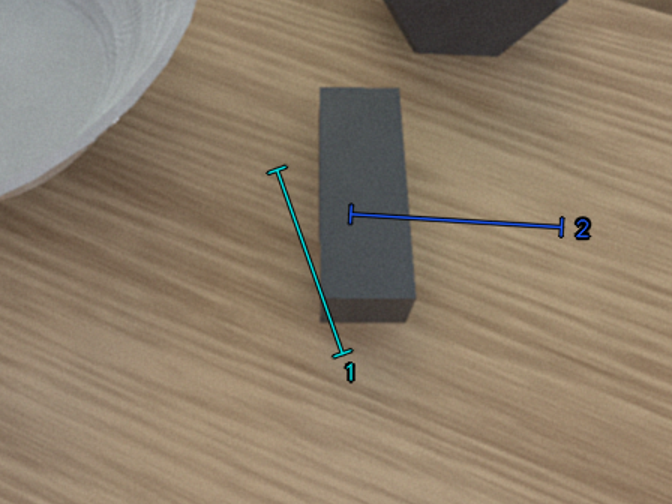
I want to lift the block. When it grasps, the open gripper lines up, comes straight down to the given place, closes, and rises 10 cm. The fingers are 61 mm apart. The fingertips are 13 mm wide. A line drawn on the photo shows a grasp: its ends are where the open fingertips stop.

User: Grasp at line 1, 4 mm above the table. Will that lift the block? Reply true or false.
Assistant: false
